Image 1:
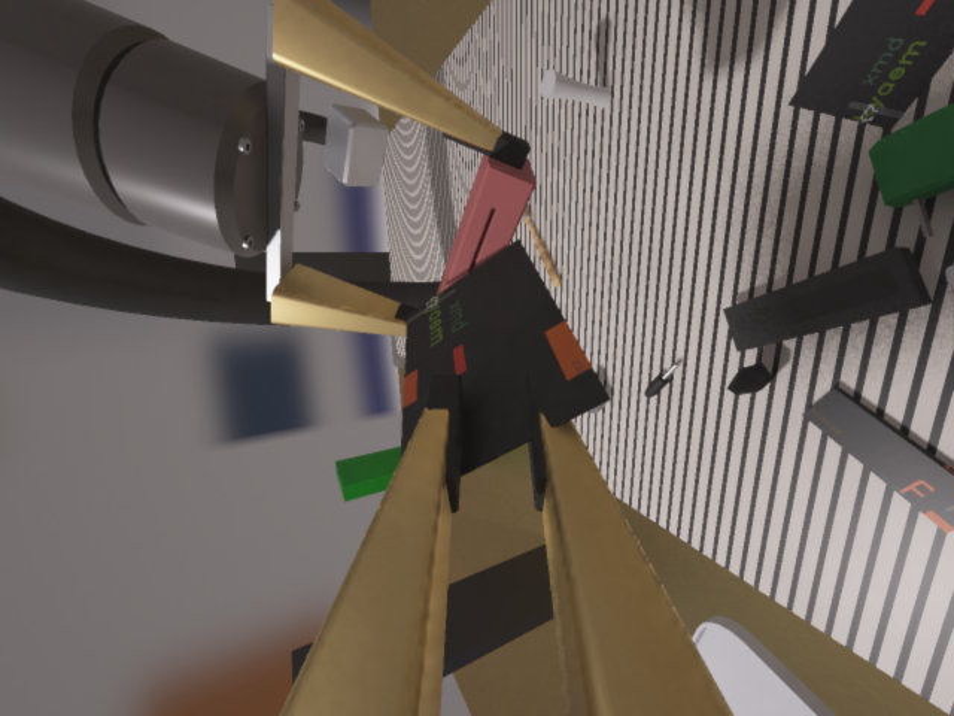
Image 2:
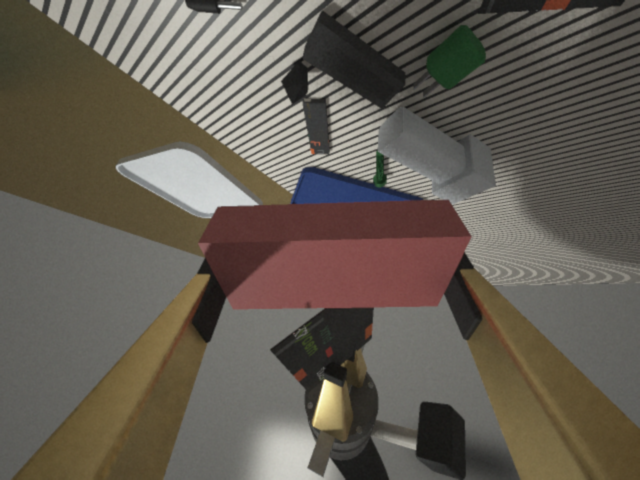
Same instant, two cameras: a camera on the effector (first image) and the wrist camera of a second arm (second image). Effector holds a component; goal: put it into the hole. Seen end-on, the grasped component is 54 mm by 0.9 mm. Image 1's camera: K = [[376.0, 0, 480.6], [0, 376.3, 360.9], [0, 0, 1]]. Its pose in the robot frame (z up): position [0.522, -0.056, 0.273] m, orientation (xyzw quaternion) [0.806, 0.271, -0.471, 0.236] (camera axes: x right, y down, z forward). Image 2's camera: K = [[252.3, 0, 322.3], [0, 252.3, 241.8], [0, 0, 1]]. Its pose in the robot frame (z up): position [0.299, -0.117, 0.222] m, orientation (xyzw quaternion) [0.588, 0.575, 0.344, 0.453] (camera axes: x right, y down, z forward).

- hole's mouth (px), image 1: [469, 273]
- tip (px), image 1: [460, 279]
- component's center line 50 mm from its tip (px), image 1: [476, 356]
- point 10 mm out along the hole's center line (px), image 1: [469, 285]
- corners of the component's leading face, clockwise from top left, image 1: [409, 313], [515, 240], [516, 242], [410, 314]
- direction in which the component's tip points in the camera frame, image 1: [-0.13, -0.62, 0.78]
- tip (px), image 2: [327, 307]
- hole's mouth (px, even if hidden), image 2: [329, 293]
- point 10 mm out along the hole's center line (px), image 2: [329, 306]
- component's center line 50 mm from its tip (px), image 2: [336, 346]
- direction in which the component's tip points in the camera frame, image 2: [-0.12, -0.64, -0.76]
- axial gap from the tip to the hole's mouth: 5 mm
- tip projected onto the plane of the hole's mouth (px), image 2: [326, 300]
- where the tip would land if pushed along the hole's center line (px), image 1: [461, 273]

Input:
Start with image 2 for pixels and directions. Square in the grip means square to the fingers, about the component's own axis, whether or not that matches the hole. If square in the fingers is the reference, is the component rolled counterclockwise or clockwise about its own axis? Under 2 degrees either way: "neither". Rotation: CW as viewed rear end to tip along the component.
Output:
counterclockwise

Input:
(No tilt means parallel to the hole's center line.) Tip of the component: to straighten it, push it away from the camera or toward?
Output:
Away

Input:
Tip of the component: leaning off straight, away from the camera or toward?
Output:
Toward

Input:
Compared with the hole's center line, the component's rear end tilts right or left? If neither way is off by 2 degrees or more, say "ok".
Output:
right

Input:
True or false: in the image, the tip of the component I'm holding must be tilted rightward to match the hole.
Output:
True

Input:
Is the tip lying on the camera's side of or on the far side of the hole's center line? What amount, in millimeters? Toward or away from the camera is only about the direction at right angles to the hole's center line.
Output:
camera's side, 3 mm

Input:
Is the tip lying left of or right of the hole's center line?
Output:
left

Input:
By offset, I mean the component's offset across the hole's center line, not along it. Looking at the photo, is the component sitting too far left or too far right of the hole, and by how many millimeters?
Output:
Too far left, 1 mm

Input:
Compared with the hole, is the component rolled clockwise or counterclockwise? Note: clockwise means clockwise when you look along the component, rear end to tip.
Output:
clockwise
